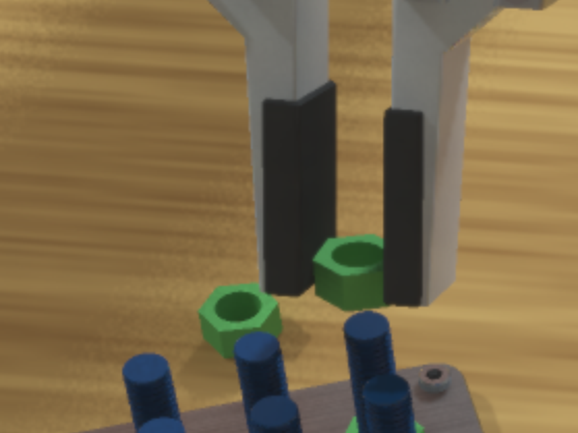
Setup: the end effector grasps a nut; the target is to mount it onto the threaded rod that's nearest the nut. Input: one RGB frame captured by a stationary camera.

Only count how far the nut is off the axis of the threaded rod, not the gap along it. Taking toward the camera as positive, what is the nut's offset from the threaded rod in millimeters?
3 mm
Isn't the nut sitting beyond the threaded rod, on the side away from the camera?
No
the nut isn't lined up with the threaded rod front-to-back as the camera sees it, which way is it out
forward, toward the camera
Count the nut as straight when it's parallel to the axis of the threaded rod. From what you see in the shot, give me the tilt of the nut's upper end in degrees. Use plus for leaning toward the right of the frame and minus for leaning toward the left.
4°
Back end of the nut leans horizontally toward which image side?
Right
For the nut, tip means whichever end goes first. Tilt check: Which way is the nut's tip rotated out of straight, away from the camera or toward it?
The tip is rotated 10° toward the camera.
